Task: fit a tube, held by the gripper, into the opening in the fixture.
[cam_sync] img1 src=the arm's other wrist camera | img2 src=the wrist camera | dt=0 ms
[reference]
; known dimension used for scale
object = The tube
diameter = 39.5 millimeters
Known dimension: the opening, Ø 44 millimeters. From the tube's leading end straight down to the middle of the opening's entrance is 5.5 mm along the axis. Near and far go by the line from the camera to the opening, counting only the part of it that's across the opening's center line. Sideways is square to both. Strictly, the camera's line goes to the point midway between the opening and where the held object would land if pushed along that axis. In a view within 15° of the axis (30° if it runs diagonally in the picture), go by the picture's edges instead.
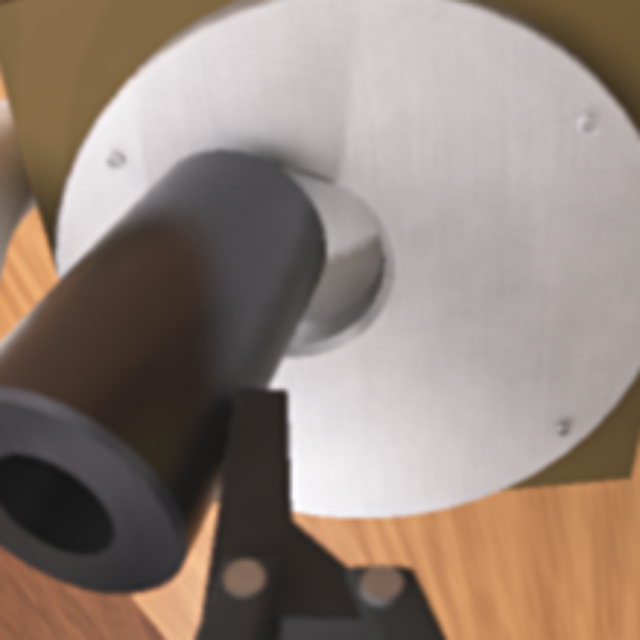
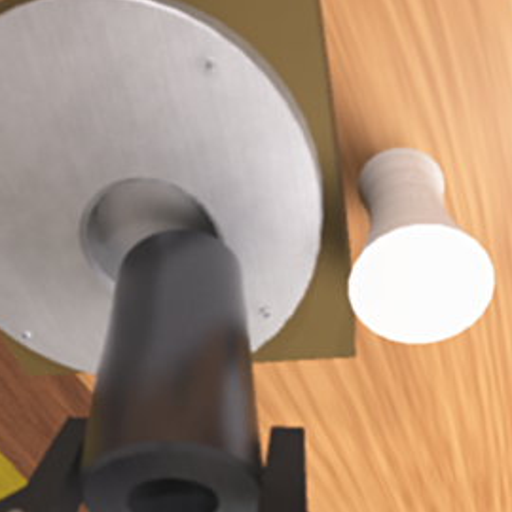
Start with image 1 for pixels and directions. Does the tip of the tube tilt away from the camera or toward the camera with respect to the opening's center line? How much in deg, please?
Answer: toward, 3°
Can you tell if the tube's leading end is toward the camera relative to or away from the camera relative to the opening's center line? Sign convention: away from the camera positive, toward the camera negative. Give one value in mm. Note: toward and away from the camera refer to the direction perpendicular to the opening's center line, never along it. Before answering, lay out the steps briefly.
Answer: Image 1: tip at [233, 238], opening at [283, 269]
Image 2: tip at [180, 285], opening at [149, 247]
Let g be the gap along the axis, d the offset away from image 1's camera, and s the offset to the right in image 1
s ≈ -11.6 mm
In image 1 it looks -4.8 mm out along the axis: 0.52 g + 0.85 d + 0.05 s = -4.8
In image 2 it looks 5.7 mm out along the axis: 0.61 g - 0.73 d + 0.32 s = 5.7
Solving: g = 5.5 mm, d = -8.3 mm
Answer: -8.3
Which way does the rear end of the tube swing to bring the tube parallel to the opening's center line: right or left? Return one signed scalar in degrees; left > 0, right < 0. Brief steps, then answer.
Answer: Tip at [233, 238]
50 mm back along its center line: [129, 389]
If it were straight, that would be at [191, 396]
The difference has a component of 63.3 px left
At about 6.41 px/mm, that's 63.3 / 6.41 = 9.9 mm
Its rear end leans asin(9.9 / 50) = 11° that way, so its tip points right
Answer: -11
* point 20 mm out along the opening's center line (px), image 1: [275, 322]
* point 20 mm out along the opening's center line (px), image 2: [129, 286]
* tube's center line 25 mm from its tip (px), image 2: [177, 338]
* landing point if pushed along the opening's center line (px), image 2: [184, 274]
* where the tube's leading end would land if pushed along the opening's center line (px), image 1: [237, 226]
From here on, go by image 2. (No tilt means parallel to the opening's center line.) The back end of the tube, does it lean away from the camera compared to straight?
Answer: No
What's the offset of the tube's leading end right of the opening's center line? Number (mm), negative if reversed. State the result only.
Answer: 13.7
